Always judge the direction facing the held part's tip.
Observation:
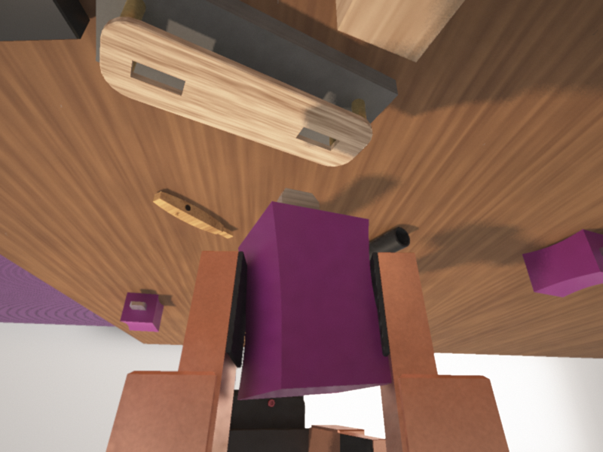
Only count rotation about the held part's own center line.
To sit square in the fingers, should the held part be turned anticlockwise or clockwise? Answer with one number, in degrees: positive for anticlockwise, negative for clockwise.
-26
